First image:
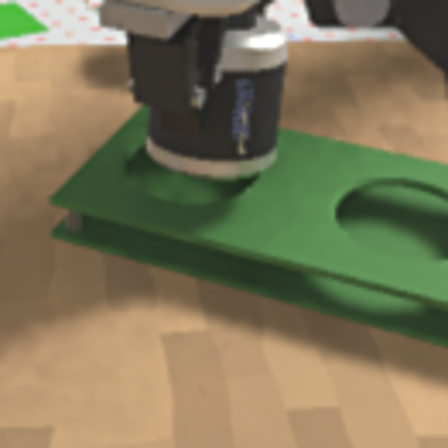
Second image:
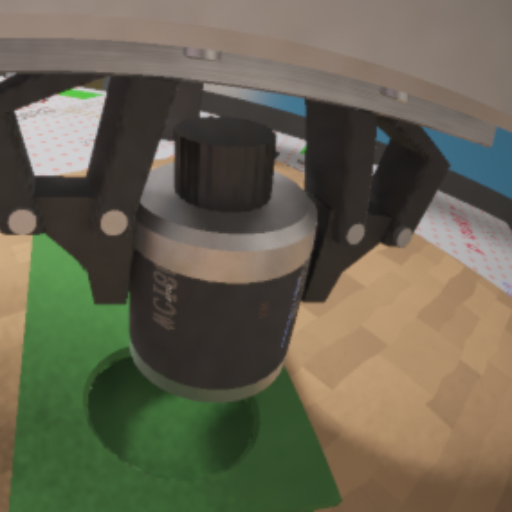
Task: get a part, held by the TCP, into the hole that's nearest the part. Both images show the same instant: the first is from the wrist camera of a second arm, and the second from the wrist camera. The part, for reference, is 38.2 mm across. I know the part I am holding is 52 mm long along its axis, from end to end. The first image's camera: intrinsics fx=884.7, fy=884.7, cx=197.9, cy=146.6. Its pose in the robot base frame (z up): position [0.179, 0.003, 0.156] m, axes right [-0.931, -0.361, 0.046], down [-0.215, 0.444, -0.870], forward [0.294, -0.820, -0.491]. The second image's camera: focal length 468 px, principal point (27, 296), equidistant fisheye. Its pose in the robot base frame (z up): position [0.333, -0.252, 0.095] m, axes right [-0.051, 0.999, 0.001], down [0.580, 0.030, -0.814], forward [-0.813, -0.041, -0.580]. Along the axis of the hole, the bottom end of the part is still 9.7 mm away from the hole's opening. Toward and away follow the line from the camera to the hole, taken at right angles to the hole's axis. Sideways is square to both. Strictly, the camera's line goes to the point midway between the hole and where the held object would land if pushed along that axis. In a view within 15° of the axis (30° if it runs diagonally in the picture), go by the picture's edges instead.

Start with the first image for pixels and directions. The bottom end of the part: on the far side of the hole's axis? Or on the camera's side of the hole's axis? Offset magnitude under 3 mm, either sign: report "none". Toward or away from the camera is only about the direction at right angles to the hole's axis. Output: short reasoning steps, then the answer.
The first image: leading end at (210, 156), hole at (191, 165)
The second image: leading end at (207, 347), hole at (173, 402)
Let g be the gap along the axis, d the offset away from the first image's camera, and s the offset to the right in the first image
s ≈ 5.7 mm
In the first image it looks 2.9 mm out along the axis: 0.86 g + 0.51 d - 0.01 s = 2.9
In the second image it looks 14.9 mm out along the axis: 0.7 g - 0.49 d + 0.53 s = 14.9
Solving: g = 9.6 mm, d = -10.5 mm
So: camera's side
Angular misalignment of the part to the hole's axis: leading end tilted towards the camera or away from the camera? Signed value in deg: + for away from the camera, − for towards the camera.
-8
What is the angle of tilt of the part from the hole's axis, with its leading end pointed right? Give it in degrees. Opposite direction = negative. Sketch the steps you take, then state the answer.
Leading end at (210, 156)
20 mm back along its center line: (216, 92)
If it were straight, that would be at (214, 95)
The difference has a component of 1.9 px right
At about 3.48 px/mm, that's 1.9 / 3.48 = 0.5 mm
Its upper end leans asin(0.5 / 20) = 1° that way, so its leading end points left
So: -1
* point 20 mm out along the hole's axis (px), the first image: (194, 108)
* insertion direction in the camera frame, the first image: [-0.05, 0.87, 0.49]
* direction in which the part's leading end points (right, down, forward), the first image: [-0.08, 0.93, 0.36]
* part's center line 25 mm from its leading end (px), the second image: (217, 258)
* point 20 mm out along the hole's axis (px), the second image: (193, 338)
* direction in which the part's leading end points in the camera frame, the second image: [0.14, 0.80, 0.59]
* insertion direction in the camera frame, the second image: [0.00, 0.81, 0.58]
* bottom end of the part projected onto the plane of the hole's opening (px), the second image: (198, 376)
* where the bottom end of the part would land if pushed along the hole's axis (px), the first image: (208, 184)
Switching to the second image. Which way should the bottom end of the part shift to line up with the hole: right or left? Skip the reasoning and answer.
left
